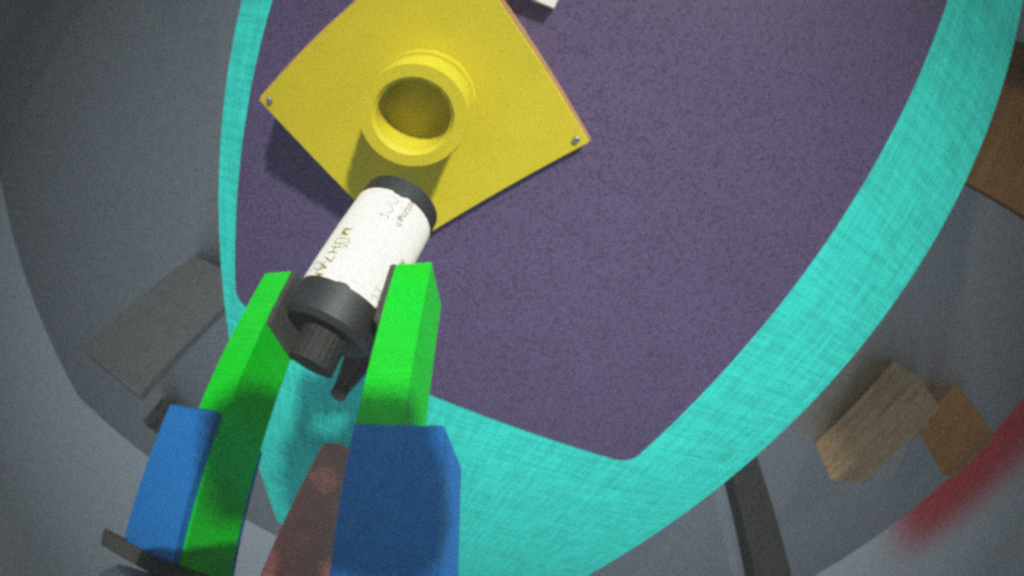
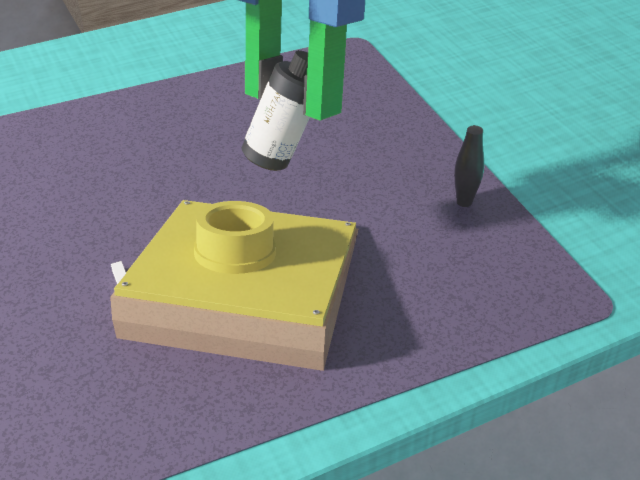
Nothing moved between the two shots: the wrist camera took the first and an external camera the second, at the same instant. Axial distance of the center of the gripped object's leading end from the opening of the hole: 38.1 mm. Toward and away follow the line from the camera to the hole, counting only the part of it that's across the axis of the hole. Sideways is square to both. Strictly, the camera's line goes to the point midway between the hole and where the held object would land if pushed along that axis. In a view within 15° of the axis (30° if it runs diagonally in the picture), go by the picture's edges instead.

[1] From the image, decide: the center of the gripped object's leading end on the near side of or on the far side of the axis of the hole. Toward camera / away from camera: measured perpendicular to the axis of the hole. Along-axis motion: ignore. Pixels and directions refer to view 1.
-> Far side
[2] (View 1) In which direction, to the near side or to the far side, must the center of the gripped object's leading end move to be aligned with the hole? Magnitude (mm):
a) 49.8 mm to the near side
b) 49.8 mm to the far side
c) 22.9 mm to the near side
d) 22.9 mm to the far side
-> c
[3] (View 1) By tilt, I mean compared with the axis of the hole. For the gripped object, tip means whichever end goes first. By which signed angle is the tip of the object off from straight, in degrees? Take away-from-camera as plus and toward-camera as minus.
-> -19°
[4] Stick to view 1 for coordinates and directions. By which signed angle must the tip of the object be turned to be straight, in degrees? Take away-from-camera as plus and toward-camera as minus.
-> +19°
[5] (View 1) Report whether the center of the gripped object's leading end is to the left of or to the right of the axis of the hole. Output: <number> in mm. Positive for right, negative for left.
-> 13.3
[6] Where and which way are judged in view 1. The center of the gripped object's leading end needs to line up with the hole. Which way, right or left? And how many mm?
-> 13.3 mm left
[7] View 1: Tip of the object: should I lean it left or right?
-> Left.
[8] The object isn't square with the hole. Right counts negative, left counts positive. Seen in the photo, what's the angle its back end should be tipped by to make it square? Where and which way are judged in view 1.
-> -8°
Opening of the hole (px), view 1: (412, 117)
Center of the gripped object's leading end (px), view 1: (402, 203)
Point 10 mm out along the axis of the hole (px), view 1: (407, 124)
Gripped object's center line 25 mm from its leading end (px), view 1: (376, 245)
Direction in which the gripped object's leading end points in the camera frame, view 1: [0.26, -0.80, 0.55]
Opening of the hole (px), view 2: (235, 217)
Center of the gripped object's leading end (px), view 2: (264, 158)
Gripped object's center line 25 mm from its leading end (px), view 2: (277, 127)
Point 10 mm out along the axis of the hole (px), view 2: (235, 204)
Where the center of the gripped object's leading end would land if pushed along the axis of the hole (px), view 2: (263, 207)
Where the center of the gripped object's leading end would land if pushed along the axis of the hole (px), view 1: (417, 165)
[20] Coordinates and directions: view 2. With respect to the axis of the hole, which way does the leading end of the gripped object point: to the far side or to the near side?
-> Far side
